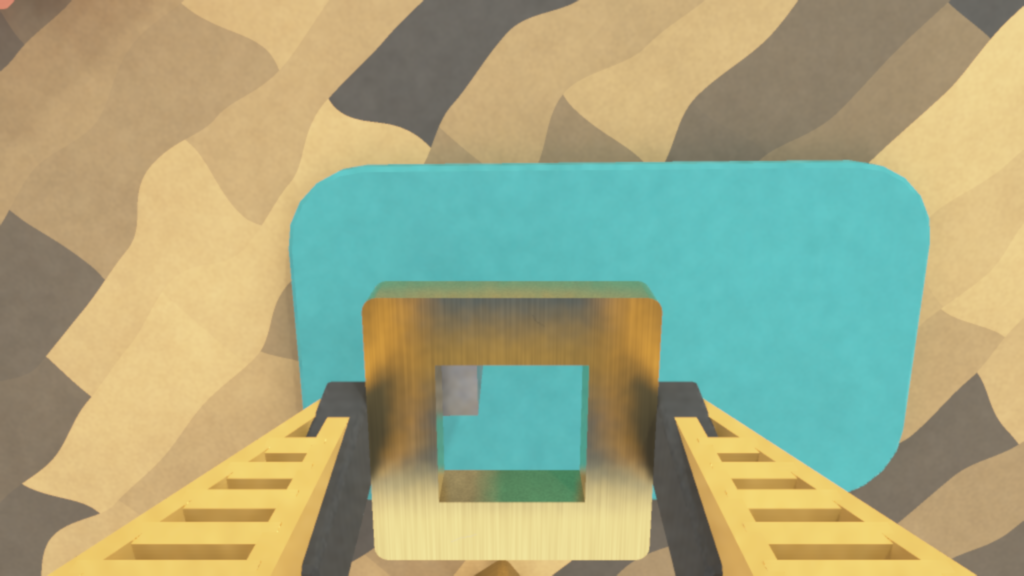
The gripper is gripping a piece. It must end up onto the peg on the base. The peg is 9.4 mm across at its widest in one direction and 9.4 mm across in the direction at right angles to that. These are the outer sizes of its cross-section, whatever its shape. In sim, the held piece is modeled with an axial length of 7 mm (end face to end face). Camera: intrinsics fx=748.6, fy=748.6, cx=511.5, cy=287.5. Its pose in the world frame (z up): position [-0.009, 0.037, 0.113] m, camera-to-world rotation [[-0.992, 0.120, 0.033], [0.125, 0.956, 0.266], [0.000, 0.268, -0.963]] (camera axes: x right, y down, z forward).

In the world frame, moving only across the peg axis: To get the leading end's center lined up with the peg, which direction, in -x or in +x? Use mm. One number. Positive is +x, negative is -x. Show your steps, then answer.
Move right ≈ -9.1 mm, along [-0.97, 0.25, 0.00]
Move away from the camera ≈ -2.2 mm, along [0.25, 0.97, 0.00]
x: -9.1 × -0.97 + -2.2 × 0.25 = 8.3 mm
Final answer: 8.3
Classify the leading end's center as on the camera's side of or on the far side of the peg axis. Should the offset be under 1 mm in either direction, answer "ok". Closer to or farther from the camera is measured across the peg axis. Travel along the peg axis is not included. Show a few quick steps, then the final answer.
Leading end at (512, 408), peg at (437, 379)
Gap along the axis ≈ 0.9 mm
Pushed straight on, it lands at (512, 405)
Its miss has a component of 17.2 px away from the camera
Scale that way ≈ 7.83 px/mm
Offset = 17.2 / 7.83 = 2.2 mm
Final answer: Far side
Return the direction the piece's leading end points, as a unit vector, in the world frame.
[0.00, 0.00, -1.00]
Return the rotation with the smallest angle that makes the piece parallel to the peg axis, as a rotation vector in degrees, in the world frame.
[0, 0, 0]
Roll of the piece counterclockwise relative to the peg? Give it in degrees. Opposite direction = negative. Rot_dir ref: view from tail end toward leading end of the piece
0
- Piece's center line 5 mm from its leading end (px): (512, 427)
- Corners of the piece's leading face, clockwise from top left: (373, 280), (650, 280), (638, 524), (385, 524)
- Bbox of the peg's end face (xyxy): [395, 341, 478, 416]
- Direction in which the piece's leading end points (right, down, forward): [0.00, -0.27, 0.96]
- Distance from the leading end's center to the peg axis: 9.4 mm
